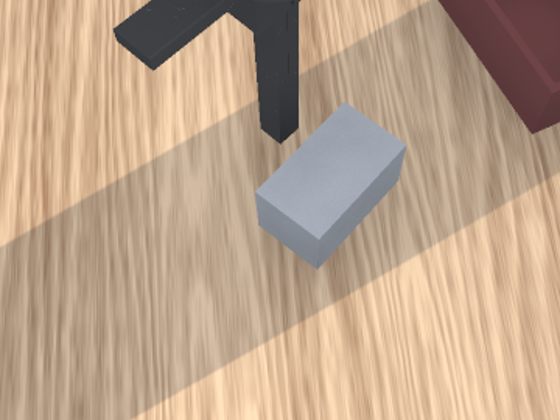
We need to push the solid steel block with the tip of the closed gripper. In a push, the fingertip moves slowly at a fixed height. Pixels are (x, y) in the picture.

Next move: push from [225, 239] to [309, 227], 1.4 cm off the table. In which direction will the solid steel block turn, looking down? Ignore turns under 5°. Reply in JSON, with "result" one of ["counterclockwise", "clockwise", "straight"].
{"result": "counterclockwise"}
